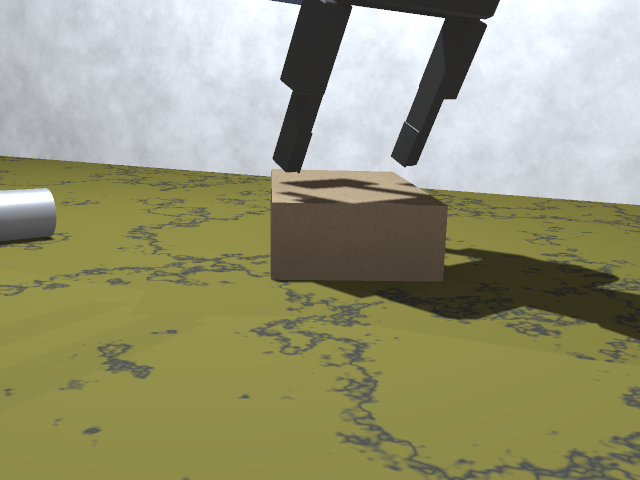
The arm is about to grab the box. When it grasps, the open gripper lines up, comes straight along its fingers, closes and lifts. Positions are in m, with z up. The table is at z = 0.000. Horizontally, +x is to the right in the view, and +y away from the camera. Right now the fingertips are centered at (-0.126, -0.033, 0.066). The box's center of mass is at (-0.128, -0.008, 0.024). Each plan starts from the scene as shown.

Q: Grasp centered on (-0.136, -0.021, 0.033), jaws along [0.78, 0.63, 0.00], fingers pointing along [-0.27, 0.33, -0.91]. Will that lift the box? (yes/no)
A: no

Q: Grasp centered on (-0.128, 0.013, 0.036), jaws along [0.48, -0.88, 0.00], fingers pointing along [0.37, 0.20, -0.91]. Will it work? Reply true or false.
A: false
